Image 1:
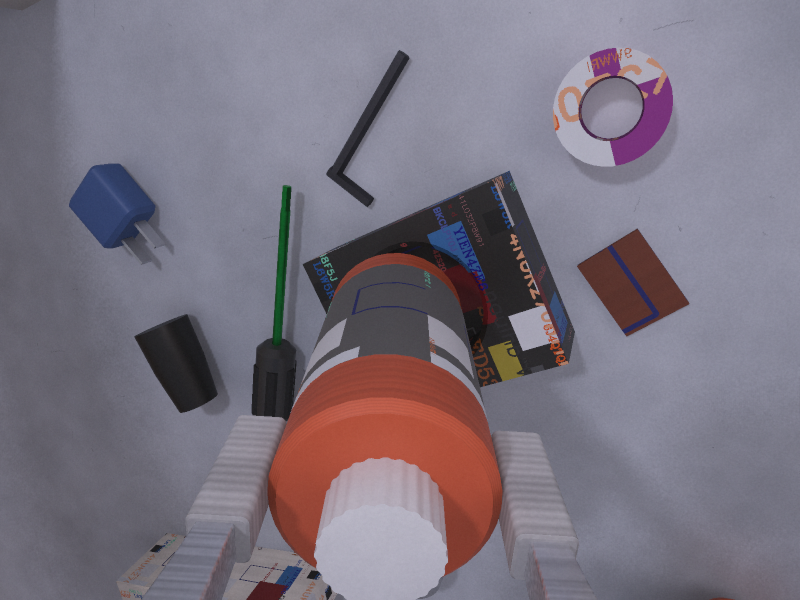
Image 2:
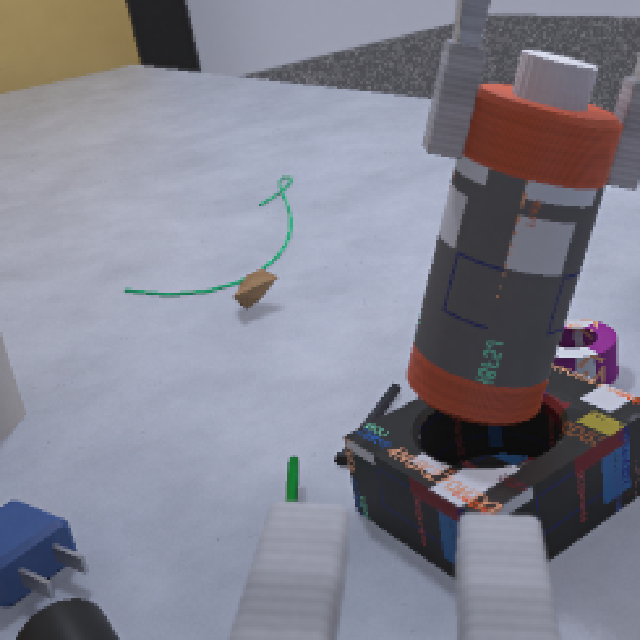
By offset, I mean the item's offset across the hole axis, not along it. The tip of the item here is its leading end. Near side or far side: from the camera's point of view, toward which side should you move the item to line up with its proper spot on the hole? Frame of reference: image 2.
Near side

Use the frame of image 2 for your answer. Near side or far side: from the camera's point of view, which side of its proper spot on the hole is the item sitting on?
Far side

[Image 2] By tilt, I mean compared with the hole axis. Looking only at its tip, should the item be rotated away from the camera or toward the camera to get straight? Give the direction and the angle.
Away from the camera, 3°

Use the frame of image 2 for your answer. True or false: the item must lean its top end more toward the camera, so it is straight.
True

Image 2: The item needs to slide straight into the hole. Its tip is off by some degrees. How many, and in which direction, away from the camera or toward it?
3 degrees, toward the camera.

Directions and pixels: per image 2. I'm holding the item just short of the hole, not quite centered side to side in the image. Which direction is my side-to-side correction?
Rightward.

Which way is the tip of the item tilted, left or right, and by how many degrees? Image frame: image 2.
Left, 19 degrees
